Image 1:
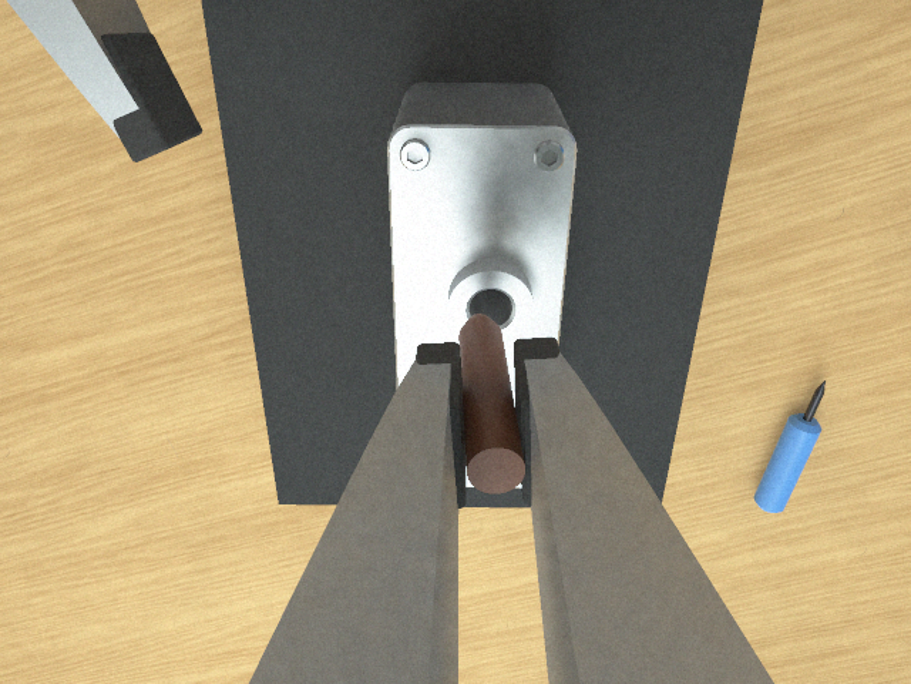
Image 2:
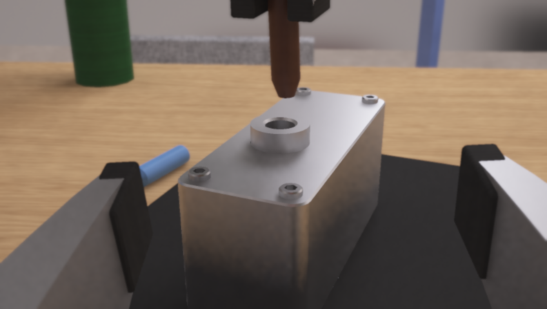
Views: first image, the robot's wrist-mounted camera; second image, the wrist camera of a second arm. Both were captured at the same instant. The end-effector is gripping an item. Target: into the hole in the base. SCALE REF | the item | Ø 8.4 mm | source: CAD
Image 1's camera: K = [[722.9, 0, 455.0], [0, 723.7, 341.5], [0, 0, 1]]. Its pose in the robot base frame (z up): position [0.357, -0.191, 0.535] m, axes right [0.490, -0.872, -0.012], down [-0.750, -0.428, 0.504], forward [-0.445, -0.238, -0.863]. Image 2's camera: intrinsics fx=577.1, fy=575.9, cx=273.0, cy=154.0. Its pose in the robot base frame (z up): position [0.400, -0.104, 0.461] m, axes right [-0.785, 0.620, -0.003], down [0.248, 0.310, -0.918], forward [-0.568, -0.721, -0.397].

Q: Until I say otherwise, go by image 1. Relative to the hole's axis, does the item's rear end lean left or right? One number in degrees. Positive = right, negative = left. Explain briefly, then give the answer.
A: Tip at (479, 324)
30 mm back along its center line: (489, 413)
If it were straight, that would be at (481, 415)
The difference has a component of 7.5 px right
At about 6.26 px/mm, that's 7.5 / 6.26 = 1.2 mm
Its rear end leans asin(1.2 / 30) = 2° that way, so its tip points left
Final answer: 2
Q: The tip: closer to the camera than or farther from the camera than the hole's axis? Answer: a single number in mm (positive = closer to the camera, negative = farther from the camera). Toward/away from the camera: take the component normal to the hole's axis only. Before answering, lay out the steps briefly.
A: Image 1: tip at (479, 324), hole at (490, 310)
Image 2: tip at (286, 95), hole at (280, 123)
Let g be the gap along the axis, d the offset away from image 1's camera, and s the offset to the right in image 1
s ≈ -2.5 mm
In image 1 it looks 2.7 mm out along the axis: 0.47 g + 0.88 d + 0.02 s = 2.7
In image 2 it looks 7.9 mm out along the axis: 0.94 g + 0.33 d + 0.11 s = 7.9
Solving: g = 9.4 mm, d = -1.9 mm
Final answer: 1.9
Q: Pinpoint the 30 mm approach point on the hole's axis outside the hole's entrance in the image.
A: (496, 391)
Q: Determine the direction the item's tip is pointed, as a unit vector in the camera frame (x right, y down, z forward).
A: [-0.03, -0.49, 0.87]
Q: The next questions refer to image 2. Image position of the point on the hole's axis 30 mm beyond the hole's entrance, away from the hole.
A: (280, 21)
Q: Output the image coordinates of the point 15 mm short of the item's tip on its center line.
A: (284, 44)
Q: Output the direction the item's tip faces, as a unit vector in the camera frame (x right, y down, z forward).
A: [0.05, 0.92, 0.40]
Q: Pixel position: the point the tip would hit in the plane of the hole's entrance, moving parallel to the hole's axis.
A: (286, 126)
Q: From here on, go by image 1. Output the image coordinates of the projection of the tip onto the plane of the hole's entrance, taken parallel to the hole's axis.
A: (478, 302)
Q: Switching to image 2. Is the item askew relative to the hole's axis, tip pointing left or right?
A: right
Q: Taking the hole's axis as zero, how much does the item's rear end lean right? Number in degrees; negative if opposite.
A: -2
